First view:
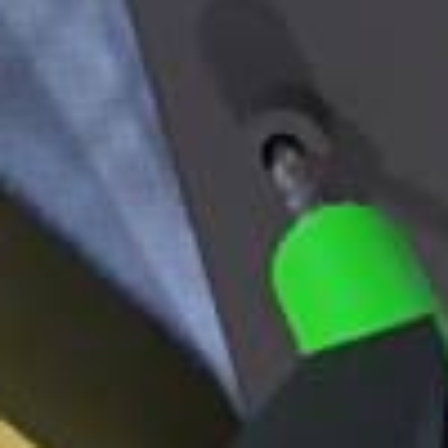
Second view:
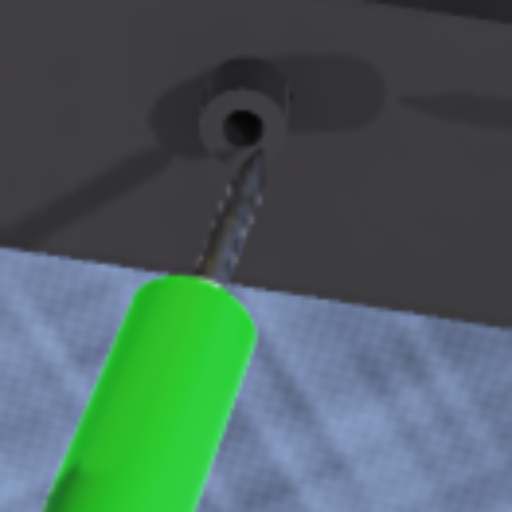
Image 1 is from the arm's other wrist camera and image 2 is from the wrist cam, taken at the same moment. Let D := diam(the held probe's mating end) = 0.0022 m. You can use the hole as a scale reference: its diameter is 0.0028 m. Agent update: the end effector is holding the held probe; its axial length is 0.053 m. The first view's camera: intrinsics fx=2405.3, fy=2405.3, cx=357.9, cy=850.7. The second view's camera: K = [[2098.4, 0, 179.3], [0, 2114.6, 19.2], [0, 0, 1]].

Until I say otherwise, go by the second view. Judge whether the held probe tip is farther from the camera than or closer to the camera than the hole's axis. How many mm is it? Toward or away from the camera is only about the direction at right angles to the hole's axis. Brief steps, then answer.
The second view: tip at [261, 148], hole at [243, 128]
The first view: tip at [279, 142], hole at [282, 154]
Let g be the gap along the axis, d the offset away from the second view's camera, and s the offset to the right in the second view
s ≈ 1.4 mm
In the second view it looks 1.1 mm out along the axis: 0.47 g + 0.88 d - 0.01 s = 1.1
In the first view it looks -0.6 mm out along the axis: 0.36 g - 0.48 d - 0.8 s = -0.6
Solving: g = 1.8 mm, d = 0.3 mm
Final answer: Farther, 0.3 mm
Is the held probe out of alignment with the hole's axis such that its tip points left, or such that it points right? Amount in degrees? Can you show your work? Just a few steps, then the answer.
Tip at [261, 148]
20 mm back along its center line: [172, 375]
If it were straight, that would be at [245, 318]
The difference has a component of 66.9 px left
At about 17.31 px/mm, that's 66.9 / 17.31 = 3.9 mm
Its back end leans asin(3.9 / 20) = 11° that way, so its tip points right
Final answer: Right, 11°
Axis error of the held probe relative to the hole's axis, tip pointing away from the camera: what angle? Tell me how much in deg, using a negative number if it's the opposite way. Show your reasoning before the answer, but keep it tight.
If it were straight, the held probe would be seen about 29° from end-on
It's seen about 45° from end-on
Its back end leans 45 - 29 = 16° farther from the camera, so its tip points closer to the camera
Final answer: -16
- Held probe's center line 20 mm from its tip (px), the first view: [358, 303]
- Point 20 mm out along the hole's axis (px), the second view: [224, 293]
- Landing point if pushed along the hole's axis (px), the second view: [263, 136]
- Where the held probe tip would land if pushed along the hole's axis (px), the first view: [281, 132]
